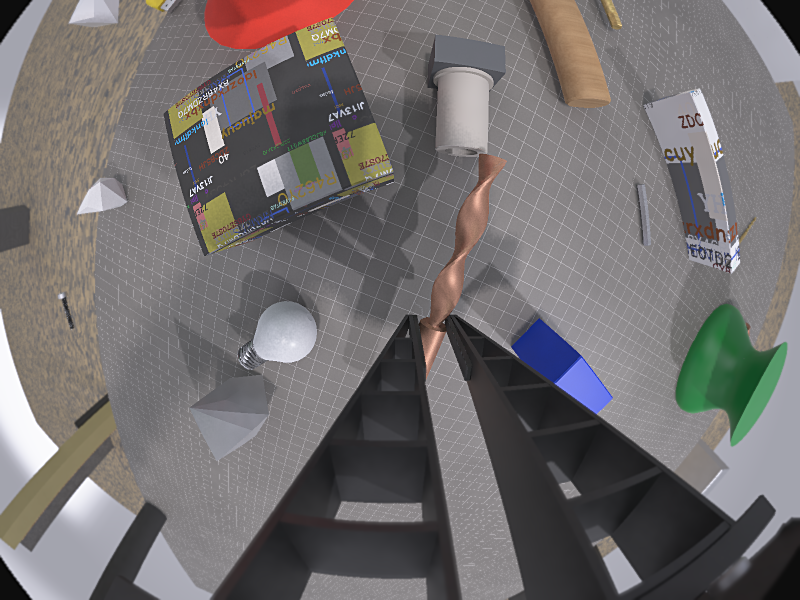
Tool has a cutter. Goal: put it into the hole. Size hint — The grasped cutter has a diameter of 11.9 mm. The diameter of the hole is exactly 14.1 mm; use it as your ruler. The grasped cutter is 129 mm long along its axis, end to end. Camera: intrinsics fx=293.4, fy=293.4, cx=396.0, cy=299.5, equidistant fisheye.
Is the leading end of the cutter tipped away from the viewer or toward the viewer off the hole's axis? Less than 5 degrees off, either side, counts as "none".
none

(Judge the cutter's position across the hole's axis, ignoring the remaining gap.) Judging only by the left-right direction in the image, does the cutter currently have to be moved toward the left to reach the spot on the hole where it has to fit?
Yes

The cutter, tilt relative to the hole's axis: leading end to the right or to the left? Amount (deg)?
14 degrees right

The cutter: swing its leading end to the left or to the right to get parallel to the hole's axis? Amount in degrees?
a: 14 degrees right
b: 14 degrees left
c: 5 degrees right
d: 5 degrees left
b

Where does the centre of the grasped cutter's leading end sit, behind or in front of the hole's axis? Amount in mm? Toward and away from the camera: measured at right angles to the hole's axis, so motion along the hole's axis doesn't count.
10.0 mm in front

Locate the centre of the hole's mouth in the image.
(461, 151)

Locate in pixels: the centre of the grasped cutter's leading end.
(492, 157)

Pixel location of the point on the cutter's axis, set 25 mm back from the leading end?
(473, 216)

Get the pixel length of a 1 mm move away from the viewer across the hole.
0.5

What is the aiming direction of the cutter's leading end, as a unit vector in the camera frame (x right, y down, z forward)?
[0.30, -0.91, -0.29]

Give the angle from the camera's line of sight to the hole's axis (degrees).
78

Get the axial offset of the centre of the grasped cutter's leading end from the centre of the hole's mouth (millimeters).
3.3

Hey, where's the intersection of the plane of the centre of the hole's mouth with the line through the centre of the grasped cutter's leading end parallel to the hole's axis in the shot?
(493, 149)

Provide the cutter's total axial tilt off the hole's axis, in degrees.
15
